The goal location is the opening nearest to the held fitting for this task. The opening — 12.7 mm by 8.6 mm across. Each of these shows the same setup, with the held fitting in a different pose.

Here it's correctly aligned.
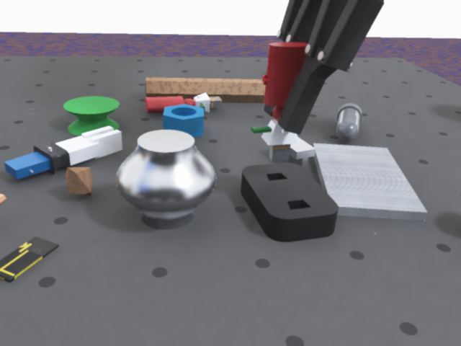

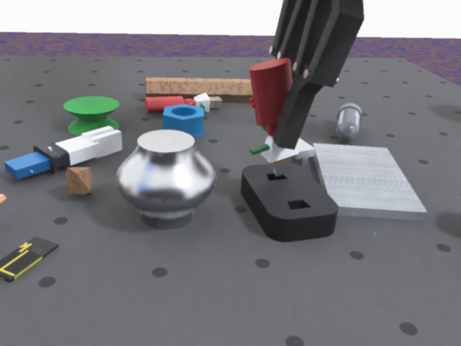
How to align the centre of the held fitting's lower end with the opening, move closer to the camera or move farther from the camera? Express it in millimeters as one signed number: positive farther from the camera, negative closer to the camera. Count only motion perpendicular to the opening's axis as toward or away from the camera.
-1.4
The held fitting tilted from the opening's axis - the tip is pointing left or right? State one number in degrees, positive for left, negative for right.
-11.0
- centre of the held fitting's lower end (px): [281, 171]
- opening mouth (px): [276, 176]

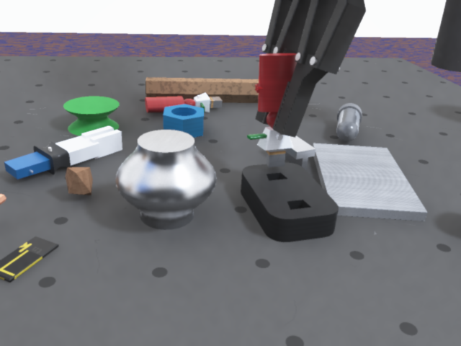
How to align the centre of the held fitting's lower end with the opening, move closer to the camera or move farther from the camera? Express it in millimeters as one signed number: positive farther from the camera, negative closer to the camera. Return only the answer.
-10.1
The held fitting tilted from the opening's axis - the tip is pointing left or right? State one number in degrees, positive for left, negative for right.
-3.5
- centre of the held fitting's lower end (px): [274, 165]
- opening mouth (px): [276, 176]

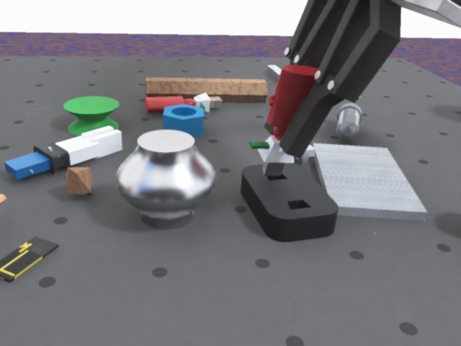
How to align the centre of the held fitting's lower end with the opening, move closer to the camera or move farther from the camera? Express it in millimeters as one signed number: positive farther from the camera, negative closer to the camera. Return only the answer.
1.5
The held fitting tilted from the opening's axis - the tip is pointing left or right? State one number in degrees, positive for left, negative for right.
9.9
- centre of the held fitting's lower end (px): [270, 172]
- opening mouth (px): [276, 176]
